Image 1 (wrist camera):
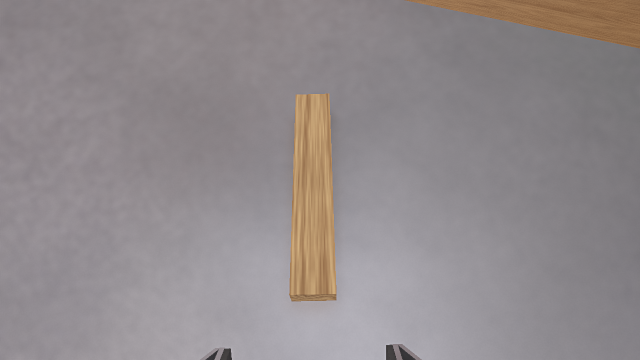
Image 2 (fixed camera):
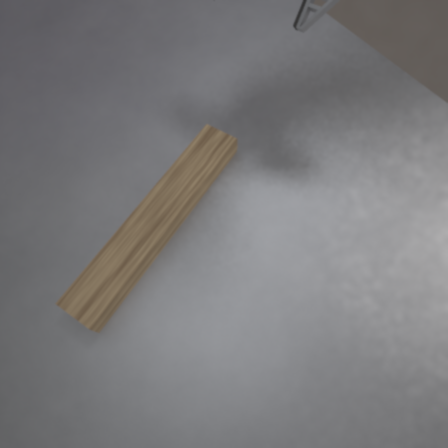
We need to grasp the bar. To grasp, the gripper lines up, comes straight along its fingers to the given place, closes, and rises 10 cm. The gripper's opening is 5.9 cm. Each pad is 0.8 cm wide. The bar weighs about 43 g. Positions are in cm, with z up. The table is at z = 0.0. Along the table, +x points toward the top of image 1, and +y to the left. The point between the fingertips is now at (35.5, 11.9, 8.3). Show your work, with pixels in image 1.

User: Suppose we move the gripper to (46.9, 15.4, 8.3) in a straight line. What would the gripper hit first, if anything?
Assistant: Path of the gripper's tip: (308, 354) to (248, 127)
Height above the table: 8.3 cm to 8.3 cm
Nothing is in the way.
Answer: Nothing
